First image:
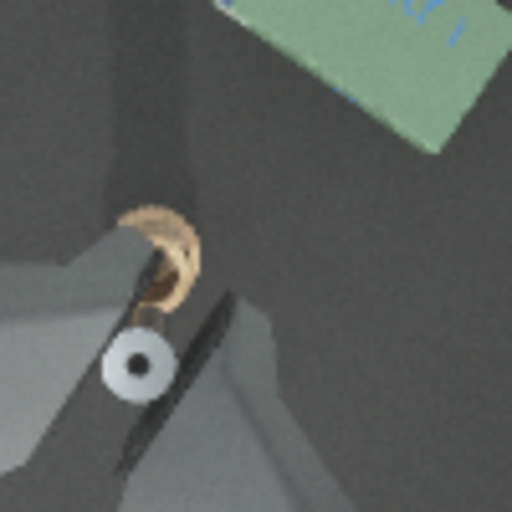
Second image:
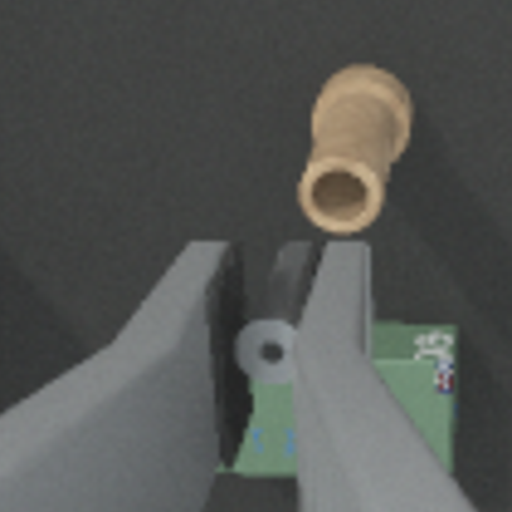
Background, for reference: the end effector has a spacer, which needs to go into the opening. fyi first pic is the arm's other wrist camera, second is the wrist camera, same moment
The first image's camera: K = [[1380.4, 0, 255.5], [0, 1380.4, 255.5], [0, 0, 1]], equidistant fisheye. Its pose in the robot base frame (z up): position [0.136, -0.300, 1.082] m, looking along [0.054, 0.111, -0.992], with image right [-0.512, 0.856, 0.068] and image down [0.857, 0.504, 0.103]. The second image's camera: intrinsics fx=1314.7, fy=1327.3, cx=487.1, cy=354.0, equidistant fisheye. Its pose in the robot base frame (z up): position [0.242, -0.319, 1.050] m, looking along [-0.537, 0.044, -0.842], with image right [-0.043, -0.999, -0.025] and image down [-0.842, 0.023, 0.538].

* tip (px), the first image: [145, 327]
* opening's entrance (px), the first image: [150, 275]
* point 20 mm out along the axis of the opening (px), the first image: [149, 292]
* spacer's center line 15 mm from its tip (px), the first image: [141, 350]
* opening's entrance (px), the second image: [340, 197]
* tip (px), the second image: [301, 262]
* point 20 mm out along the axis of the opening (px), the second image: [322, 261]
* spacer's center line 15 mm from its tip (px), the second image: [283, 317]
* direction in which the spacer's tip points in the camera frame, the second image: [0.03, -0.50, 0.87]
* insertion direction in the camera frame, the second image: [0.03, -0.54, 0.84]
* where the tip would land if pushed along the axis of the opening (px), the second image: [328, 175]
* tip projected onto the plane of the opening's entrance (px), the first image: [147, 300]
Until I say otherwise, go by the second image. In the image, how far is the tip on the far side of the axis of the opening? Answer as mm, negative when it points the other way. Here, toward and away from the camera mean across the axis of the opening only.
-3
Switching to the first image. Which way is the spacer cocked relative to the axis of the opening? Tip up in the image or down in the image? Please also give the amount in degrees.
2 degrees up
